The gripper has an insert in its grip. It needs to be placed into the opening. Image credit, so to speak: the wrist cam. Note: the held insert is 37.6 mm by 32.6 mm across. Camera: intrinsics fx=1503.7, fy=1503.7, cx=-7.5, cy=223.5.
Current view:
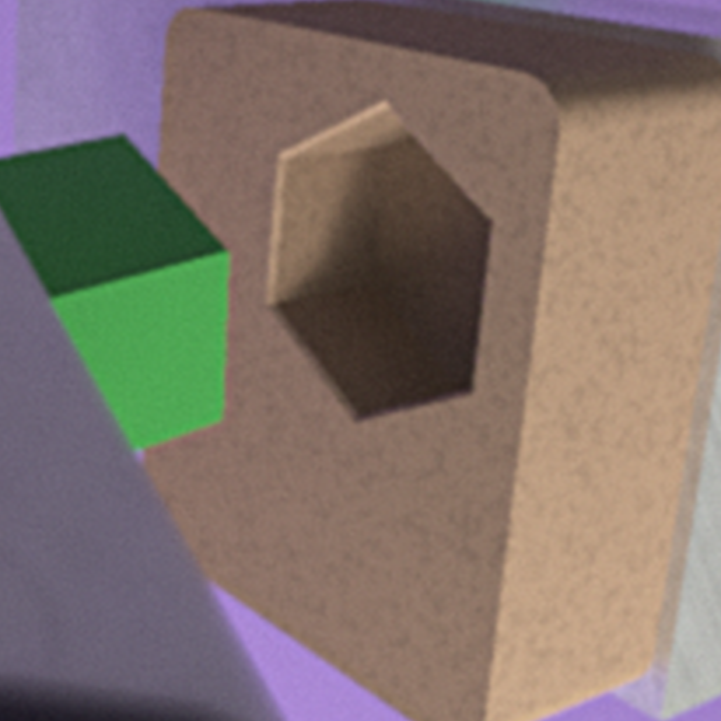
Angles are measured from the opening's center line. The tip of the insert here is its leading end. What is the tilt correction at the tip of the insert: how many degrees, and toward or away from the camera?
5° toward the camera
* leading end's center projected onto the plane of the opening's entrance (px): (361, 253)
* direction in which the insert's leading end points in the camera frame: [0.80, -0.18, 0.58]
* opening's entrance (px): (369, 266)
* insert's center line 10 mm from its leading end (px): (60, 312)
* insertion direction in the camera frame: [0.86, -0.12, 0.50]
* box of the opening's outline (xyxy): [271, 114, 485, 414]
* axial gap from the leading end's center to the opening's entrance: 35.6 mm
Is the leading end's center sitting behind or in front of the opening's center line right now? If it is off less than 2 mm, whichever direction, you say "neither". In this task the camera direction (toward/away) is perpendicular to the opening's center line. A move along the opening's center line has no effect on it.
neither
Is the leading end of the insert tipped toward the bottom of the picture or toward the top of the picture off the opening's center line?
up
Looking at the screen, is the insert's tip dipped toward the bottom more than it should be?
No
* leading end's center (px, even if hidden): (129, 293)
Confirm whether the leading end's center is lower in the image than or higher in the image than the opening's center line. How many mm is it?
1.8 mm higher
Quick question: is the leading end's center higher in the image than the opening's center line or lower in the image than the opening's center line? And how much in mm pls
1.8 mm higher
